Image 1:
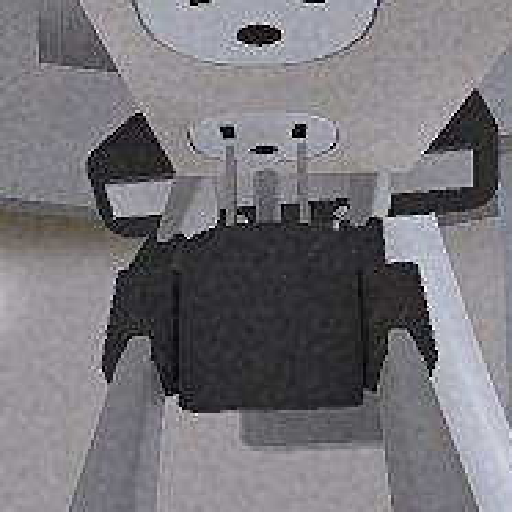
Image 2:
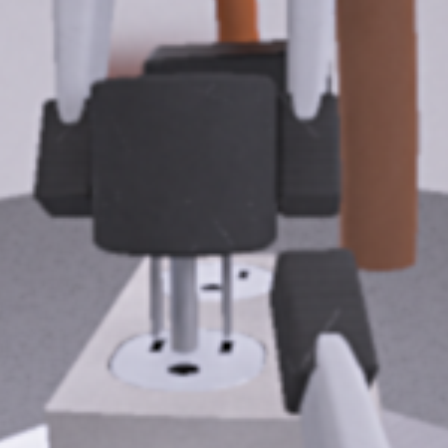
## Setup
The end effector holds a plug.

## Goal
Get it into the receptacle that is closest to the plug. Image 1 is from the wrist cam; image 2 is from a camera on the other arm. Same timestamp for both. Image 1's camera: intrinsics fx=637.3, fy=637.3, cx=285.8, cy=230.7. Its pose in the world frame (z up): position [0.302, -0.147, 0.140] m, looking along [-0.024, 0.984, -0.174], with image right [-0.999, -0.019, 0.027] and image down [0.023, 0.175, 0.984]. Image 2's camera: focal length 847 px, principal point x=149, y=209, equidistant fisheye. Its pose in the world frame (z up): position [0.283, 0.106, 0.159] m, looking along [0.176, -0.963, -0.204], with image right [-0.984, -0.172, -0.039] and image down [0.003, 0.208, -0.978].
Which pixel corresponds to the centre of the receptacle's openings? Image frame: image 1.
x=264, y=140
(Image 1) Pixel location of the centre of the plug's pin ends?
x=266, y=160
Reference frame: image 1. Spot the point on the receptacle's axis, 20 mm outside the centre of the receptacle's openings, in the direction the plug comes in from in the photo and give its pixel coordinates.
x=266, y=246
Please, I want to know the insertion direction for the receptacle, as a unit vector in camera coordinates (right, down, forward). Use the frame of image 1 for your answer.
[-0.03, -0.98, 0.17]
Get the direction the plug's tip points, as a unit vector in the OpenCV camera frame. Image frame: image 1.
[-0.03, -0.96, 0.29]
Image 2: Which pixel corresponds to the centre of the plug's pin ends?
x=188, y=342
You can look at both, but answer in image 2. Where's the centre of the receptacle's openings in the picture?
x=188, y=356
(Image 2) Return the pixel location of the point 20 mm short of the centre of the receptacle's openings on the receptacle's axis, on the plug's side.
x=185, y=247
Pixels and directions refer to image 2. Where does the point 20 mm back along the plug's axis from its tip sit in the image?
x=187, y=227
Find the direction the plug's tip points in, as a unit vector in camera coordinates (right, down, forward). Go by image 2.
[0.02, 1.00, 0.09]
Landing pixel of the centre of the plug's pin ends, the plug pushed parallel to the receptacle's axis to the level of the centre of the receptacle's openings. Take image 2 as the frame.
x=189, y=360
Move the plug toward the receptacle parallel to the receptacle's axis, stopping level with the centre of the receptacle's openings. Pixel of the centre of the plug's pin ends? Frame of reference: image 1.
x=266, y=143
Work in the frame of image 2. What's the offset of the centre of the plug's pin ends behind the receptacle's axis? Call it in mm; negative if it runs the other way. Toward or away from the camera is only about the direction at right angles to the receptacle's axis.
-1.7
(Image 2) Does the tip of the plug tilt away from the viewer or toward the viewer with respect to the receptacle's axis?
toward
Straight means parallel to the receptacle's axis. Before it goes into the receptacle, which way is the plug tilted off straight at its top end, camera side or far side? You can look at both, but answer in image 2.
Far side
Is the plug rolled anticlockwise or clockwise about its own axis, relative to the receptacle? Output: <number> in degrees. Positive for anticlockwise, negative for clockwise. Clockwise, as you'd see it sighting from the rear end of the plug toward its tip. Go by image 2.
0
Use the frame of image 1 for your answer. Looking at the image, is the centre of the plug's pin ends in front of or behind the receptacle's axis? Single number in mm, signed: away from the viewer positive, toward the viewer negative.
+1.7
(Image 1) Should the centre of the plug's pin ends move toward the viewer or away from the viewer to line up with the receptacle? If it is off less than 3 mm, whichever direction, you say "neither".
neither
